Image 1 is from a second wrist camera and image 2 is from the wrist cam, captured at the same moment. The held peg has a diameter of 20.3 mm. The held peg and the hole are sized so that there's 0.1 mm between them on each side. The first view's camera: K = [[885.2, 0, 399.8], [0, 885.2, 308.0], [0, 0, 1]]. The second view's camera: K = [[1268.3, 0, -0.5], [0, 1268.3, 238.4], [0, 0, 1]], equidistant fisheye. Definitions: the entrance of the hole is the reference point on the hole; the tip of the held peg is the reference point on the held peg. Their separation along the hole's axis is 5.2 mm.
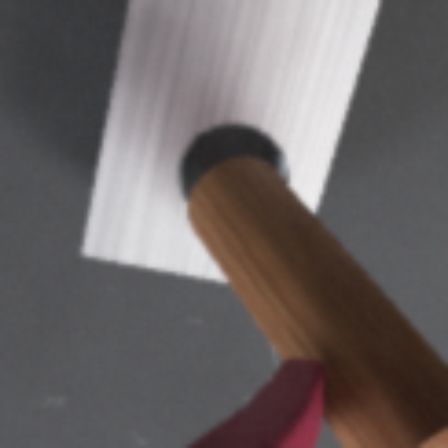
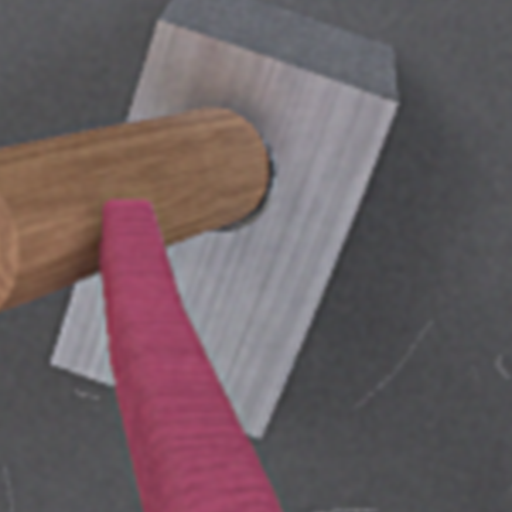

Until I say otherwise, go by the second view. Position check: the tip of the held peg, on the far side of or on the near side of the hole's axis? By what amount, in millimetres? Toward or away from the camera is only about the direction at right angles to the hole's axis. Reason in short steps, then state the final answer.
The second view: tip at [214, 166], hole at [216, 174]
The first view: tip at [236, 202], hole at [234, 176]
Let g be the gap along the axis, d the offset away from the second view's camera, and s the offset to the right in the second view
s ≈ -0.8 mm
In the second view it looks -1.3 mm out along the axis: 0.36 g + 0.93 d = -1.3
In the first view it looks 5.1 mm out along the axis: 0.36 g - 0.86 d - 0.36 s = 5.1
Solving: g = 5.2 mm, d = -3.4 mm
=> near side, 3.4 mm
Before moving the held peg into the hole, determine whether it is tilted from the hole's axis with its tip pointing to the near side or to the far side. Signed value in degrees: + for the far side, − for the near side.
5
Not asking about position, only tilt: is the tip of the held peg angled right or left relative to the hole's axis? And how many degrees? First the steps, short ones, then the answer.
Tip at [214, 166]
50 mm back along its center line: [61, 210]
If it were straight, that would be at [172, 290]
The difference has a component of 130.8 px left
At about 7.26 px/mm, that's 130.8 / 7.26 = 18.0 mm
Its back end leans asin(18.0 / 50) = 21° that way, so its tip points right
=> right, 21 degrees
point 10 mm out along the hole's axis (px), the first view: [238, 195]
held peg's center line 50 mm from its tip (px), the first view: [360, 359]
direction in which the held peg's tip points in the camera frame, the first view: [-0.52, -0.58, 0.63]
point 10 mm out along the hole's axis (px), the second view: [209, 195]
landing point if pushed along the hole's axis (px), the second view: [217, 156]
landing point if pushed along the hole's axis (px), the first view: [234, 192]
